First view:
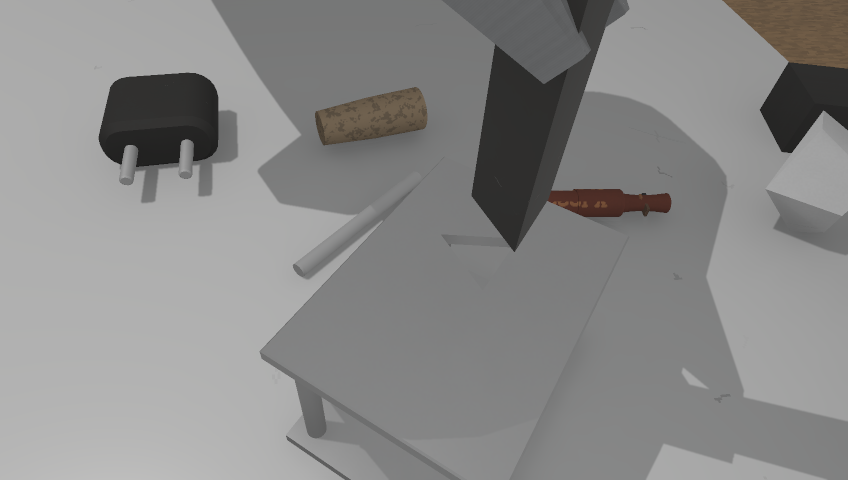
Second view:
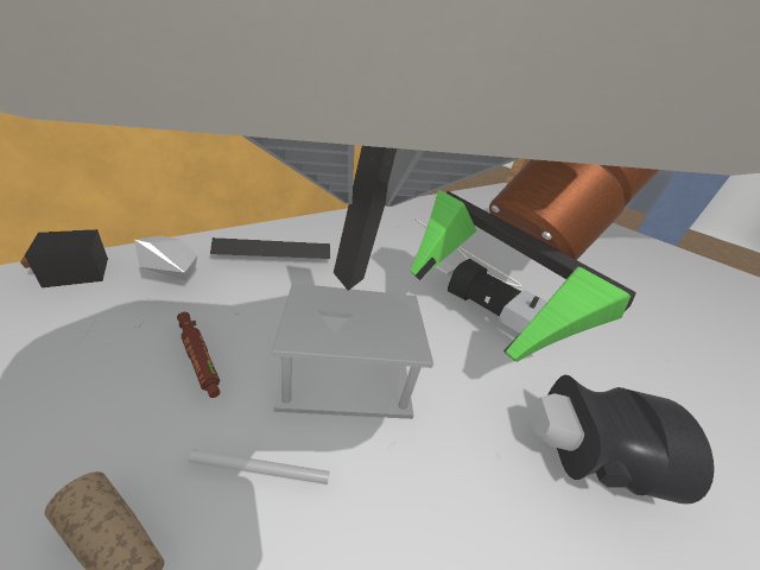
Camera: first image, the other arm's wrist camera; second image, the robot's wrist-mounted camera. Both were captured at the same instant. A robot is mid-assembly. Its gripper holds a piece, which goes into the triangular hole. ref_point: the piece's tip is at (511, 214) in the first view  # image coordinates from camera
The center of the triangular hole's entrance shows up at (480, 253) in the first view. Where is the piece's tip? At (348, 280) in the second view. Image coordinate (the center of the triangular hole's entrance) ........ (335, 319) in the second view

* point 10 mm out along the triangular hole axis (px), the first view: (486, 224)
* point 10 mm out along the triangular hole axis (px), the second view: (336, 303)
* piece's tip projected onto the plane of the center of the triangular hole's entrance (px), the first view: (495, 277)
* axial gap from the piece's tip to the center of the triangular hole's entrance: 20 mm

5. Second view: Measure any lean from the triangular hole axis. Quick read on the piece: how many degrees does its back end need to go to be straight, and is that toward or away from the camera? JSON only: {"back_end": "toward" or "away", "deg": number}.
{"back_end": "toward", "deg": 2}

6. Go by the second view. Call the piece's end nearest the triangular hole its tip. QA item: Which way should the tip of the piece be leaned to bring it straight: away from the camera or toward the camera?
The tip should be leaned 2° away from the camera.
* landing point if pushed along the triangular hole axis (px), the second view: (344, 312)

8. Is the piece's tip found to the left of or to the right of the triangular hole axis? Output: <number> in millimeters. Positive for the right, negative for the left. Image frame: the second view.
4

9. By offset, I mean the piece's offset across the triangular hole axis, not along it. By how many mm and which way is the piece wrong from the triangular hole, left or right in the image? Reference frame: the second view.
4 mm right

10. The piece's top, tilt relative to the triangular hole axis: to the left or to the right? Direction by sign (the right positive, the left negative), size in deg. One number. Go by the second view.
6

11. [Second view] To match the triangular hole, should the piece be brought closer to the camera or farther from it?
Closer

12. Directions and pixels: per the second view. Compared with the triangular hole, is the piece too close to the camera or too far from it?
Too far
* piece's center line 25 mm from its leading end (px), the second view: (360, 234)
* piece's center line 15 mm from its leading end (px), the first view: (525, 161)
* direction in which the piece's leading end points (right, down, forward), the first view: [-0.03, 0.59, 0.81]

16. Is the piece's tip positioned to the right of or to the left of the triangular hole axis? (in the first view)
right

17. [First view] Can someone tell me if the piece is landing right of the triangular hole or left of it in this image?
It's landing right of it.

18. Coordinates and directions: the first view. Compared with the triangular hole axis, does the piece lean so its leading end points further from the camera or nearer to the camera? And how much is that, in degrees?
6° further

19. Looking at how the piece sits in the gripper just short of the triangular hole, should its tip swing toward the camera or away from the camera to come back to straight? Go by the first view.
Its tip should swing 6° toward the camera.
